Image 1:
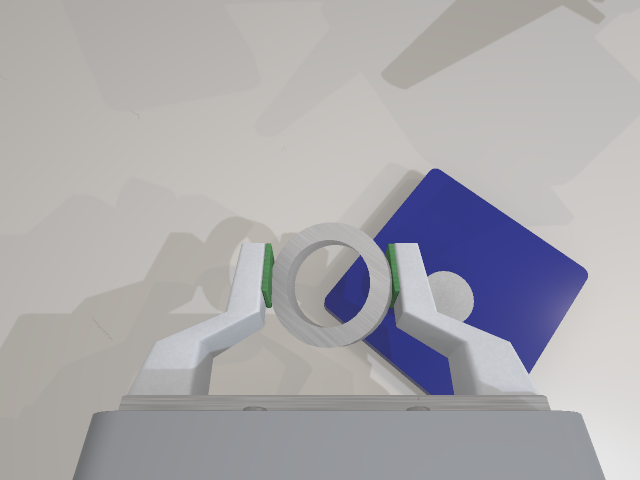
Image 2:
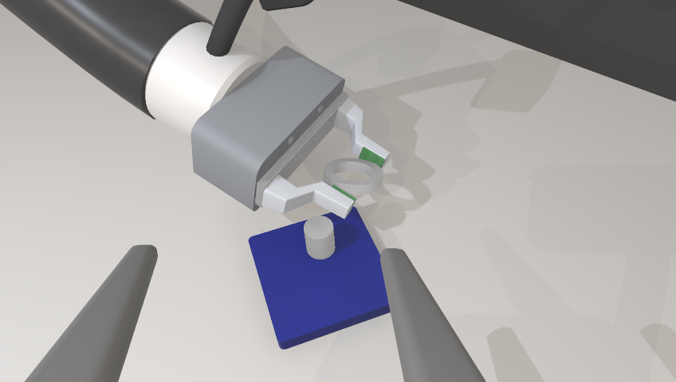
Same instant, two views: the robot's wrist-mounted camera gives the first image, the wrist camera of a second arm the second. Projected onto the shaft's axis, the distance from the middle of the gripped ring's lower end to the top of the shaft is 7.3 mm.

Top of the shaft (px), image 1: (446, 297)
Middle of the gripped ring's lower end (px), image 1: (333, 285)
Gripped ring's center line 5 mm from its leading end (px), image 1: (328, 283)
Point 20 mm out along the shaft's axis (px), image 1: (469, 286)
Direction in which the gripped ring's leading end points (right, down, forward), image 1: [0.32, 0.23, 0.92]
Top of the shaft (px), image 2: (318, 227)
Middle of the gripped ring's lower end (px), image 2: (352, 180)
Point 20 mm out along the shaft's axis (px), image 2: (315, 206)
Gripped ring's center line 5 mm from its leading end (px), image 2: (353, 173)
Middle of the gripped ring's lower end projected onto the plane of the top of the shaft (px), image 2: (353, 188)
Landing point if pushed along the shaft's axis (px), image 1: (332, 289)

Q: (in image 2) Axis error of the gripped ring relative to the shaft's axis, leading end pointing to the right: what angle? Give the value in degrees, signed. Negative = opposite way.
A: -7

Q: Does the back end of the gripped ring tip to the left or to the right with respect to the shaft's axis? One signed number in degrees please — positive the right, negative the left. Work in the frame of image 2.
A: 7

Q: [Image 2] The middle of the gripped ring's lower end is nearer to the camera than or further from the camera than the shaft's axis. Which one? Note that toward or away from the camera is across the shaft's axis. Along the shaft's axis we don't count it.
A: Further

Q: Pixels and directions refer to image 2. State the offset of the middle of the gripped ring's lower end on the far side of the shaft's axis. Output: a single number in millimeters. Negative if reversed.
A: 30.6

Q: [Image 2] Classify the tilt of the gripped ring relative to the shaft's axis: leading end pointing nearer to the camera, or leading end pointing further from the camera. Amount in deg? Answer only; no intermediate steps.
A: Nearer, 18°

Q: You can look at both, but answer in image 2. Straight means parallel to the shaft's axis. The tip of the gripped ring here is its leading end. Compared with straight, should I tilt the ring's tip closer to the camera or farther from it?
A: Farther from the camera.
